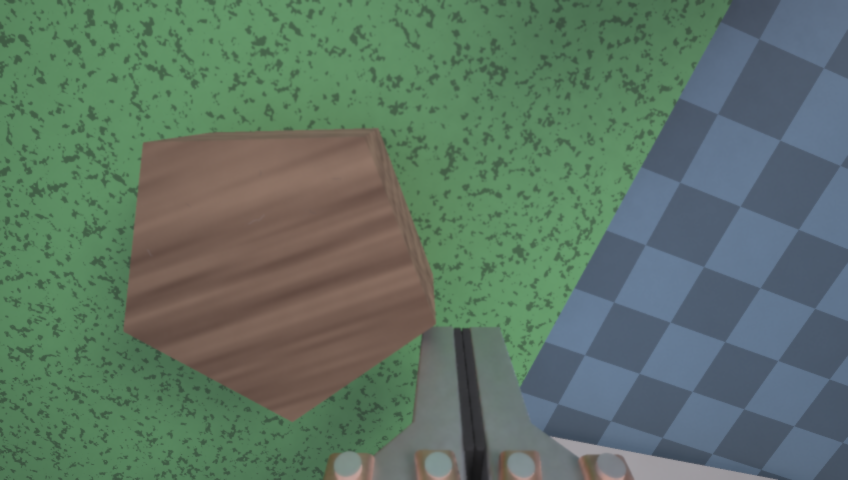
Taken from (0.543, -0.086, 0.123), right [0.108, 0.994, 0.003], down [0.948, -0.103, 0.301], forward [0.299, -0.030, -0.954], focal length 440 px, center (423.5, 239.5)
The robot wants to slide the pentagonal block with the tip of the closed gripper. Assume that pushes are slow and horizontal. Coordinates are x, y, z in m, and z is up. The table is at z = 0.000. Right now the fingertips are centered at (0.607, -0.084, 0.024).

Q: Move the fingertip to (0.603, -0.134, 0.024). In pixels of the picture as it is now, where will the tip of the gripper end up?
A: (261, 363)

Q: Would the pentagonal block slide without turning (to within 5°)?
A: No
